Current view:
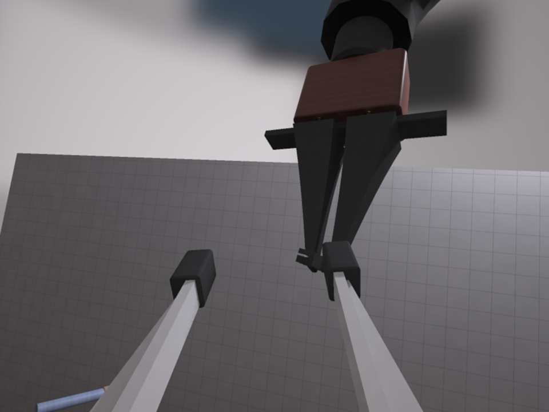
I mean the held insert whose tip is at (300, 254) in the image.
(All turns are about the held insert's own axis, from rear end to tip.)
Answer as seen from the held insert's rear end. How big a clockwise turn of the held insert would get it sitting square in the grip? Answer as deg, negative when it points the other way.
10

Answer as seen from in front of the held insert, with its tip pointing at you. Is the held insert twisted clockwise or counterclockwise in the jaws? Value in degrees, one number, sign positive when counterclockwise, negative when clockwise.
-10
